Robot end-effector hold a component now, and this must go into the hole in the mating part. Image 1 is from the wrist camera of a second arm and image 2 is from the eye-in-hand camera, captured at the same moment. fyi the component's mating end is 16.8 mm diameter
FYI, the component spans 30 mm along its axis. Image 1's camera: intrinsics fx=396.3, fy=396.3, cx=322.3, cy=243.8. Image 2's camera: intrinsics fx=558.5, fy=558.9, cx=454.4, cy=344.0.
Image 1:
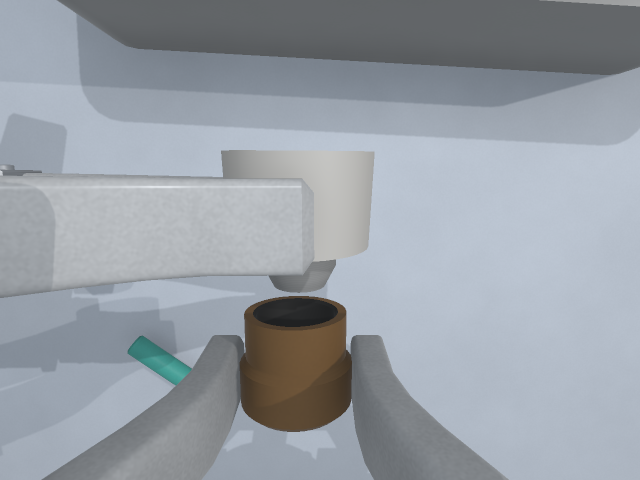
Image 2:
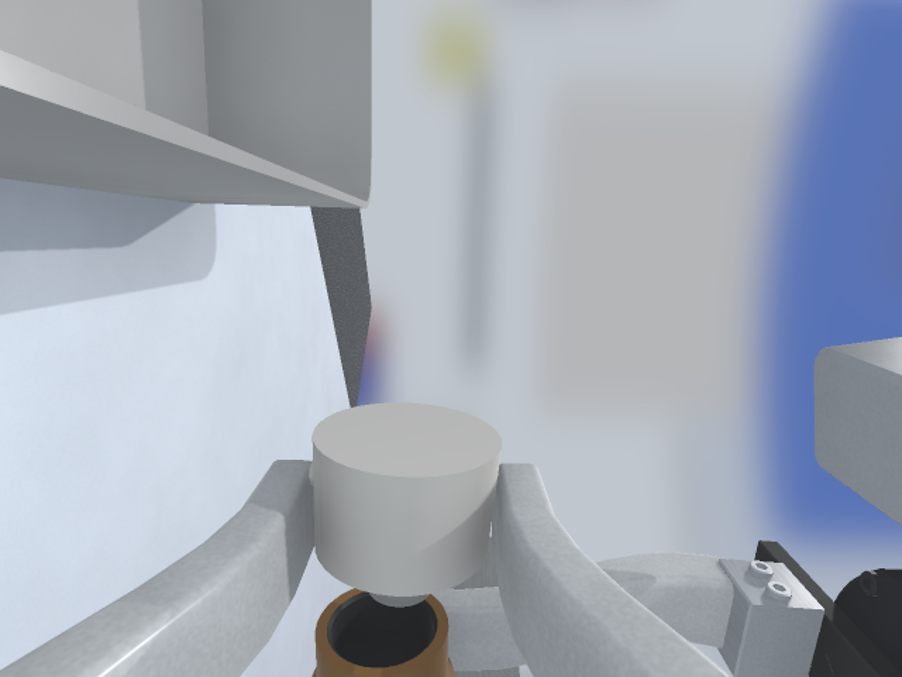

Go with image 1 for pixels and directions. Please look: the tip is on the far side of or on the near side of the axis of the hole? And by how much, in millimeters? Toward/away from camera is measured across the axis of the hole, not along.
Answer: near side, 3 mm
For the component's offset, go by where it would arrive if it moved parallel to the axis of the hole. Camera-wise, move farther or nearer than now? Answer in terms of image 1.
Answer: Farther
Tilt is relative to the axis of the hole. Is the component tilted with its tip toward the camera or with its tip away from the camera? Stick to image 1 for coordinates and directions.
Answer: It's tilted 3° with its tip away from the camera.
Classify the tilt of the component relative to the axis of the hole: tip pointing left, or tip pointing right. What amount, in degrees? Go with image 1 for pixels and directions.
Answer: 0°
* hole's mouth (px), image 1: [295, 311]
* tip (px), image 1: [299, 284]
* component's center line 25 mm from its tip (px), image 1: [298, 174]
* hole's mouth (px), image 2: [382, 624]
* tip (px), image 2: [399, 585]
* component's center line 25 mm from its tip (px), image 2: [407, 460]
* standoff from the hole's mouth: 8 mm
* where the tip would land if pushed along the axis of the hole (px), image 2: [399, 620]
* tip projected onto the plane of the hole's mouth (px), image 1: [299, 315]
